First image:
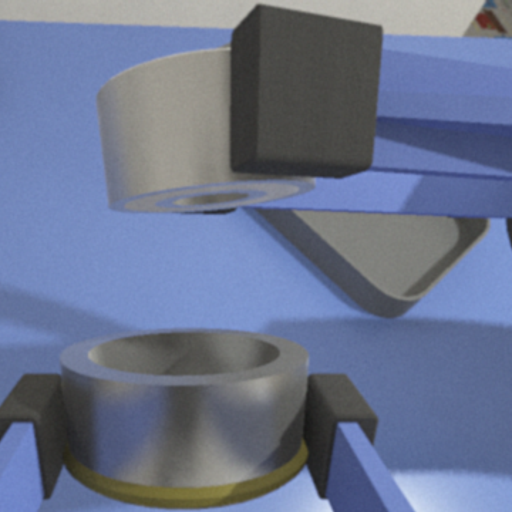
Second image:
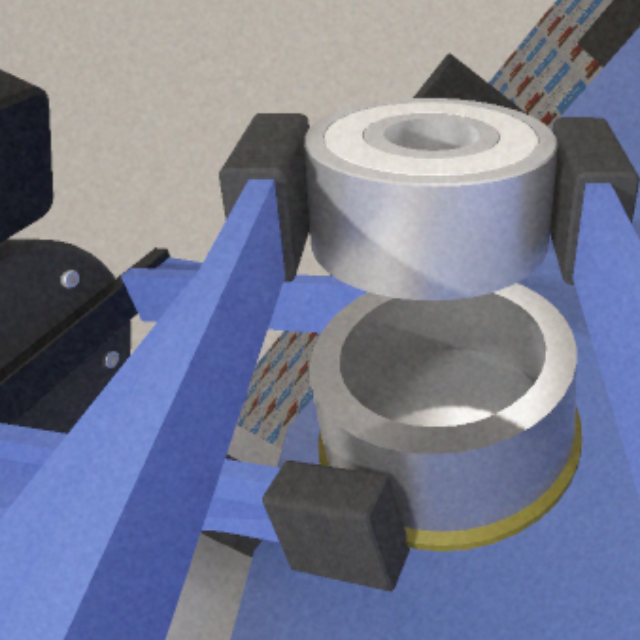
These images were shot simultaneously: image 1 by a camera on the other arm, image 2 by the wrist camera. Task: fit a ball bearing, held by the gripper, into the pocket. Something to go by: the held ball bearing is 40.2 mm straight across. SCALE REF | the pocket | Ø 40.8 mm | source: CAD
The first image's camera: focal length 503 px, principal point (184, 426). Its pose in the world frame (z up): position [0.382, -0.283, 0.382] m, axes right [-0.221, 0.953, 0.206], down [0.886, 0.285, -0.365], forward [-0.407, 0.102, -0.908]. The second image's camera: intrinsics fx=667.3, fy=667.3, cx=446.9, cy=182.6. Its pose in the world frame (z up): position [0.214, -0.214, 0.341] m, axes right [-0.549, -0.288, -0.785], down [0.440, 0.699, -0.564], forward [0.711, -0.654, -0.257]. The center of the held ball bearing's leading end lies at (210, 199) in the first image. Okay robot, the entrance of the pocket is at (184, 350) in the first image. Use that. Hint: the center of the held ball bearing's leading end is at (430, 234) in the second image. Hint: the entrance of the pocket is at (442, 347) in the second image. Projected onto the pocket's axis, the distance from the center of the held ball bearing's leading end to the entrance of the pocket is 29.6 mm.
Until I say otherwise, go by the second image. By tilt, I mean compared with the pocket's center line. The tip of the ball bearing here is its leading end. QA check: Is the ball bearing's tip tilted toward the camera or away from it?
The tip is tilted 3° toward the camera.
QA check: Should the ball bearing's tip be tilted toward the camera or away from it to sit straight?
The tip should be tilted 3° away from the camera.
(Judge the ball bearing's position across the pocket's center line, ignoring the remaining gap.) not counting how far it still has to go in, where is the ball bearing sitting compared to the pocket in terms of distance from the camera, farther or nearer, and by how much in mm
nearer, 5.8 mm
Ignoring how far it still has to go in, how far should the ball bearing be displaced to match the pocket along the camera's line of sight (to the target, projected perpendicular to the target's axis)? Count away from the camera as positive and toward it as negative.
+5.8 mm
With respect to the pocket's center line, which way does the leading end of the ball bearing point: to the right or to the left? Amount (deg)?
left, 5 deg
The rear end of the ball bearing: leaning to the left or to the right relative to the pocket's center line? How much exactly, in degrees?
right, 5 deg
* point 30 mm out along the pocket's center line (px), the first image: (182, 197)
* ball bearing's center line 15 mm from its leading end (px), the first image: (205, 112)
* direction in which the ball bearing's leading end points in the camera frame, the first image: [0.08, 0.95, 0.30]
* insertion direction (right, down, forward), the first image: [0.01, 0.93, 0.37]
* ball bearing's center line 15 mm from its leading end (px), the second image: (431, 152)
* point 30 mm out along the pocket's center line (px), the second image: (430, 215)
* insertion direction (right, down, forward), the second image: [0.07, 0.89, 0.45]
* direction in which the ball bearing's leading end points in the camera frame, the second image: [-0.02, 0.91, 0.40]
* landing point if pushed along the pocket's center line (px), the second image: (442, 367)
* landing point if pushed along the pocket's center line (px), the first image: (209, 348)
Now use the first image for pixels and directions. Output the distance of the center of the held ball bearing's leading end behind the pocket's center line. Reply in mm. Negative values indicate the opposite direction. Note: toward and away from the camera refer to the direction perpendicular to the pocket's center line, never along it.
2.0
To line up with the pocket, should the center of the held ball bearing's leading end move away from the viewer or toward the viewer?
toward
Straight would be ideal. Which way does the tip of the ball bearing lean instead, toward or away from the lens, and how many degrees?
Toward the lens, 4°
